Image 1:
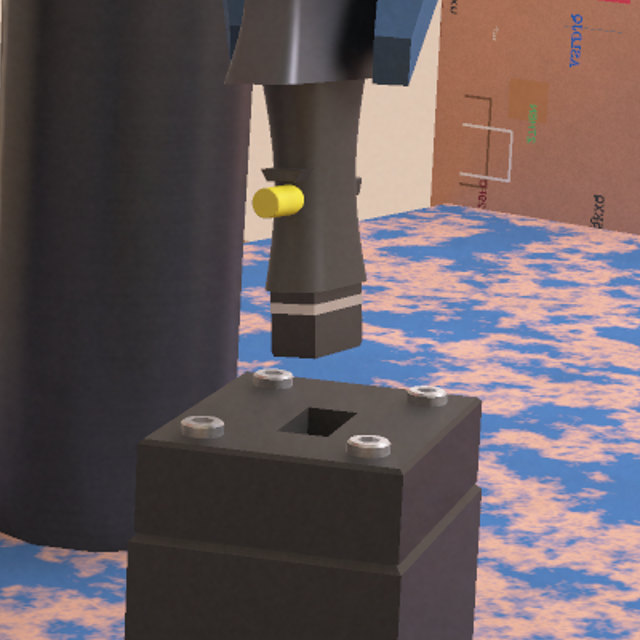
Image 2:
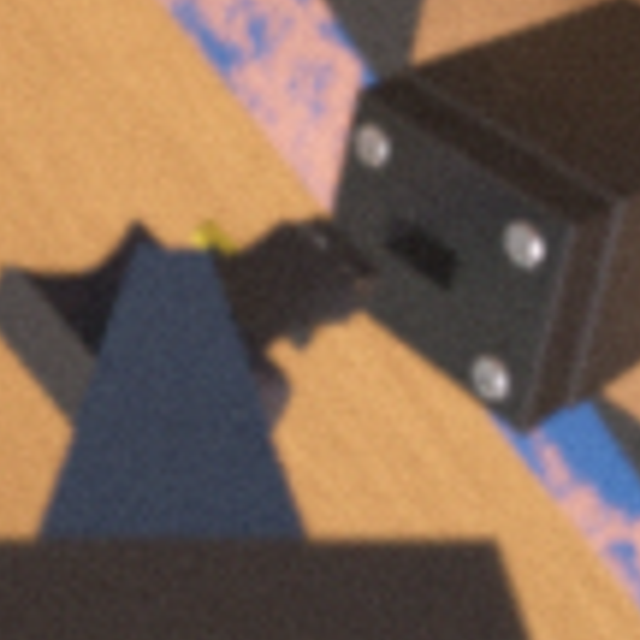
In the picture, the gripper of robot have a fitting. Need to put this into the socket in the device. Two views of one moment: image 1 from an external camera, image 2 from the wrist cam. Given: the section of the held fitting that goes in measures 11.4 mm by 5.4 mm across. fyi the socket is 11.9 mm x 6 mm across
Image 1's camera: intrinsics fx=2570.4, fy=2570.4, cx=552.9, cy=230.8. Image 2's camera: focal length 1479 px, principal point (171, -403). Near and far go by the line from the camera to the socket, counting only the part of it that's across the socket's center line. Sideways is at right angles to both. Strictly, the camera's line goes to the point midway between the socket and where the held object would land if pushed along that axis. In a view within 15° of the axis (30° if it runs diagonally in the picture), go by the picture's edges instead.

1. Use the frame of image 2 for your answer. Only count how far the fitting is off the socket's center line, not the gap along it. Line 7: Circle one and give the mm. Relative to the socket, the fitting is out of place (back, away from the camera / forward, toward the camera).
Back, away from the camera, 4.2 mm
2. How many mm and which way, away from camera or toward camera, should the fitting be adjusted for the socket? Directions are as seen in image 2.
4.2 mm toward the camera.
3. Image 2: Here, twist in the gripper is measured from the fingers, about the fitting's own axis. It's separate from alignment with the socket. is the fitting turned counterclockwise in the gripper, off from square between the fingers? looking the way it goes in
no
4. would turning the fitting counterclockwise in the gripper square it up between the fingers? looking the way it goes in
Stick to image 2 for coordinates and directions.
yes
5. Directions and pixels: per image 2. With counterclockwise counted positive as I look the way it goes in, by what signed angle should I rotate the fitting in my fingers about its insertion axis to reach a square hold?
25°
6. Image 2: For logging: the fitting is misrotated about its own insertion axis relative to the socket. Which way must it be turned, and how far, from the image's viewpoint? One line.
counterclockwise 11 degrees
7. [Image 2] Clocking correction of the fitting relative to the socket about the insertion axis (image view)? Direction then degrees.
CCW 11 deg
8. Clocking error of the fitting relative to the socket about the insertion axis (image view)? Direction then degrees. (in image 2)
CW 11 deg
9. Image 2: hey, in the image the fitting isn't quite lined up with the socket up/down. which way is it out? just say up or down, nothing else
up
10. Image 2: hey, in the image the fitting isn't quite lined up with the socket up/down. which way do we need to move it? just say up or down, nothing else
down
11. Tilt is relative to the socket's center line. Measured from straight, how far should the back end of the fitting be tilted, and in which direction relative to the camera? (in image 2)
6°, away from the camera
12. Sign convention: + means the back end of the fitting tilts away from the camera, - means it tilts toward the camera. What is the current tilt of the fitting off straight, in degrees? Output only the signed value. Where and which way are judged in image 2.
-6
